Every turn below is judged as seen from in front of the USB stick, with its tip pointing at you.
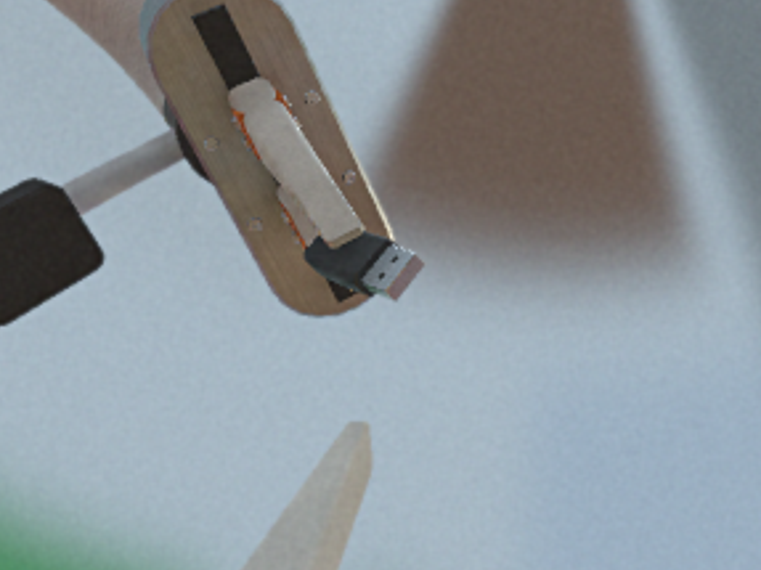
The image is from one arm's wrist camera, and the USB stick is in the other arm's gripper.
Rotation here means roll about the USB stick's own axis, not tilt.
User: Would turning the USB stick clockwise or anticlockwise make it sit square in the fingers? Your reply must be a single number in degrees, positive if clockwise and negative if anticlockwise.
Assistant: +17
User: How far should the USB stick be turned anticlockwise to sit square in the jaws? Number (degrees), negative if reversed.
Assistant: -17
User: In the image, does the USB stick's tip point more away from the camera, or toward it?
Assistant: toward
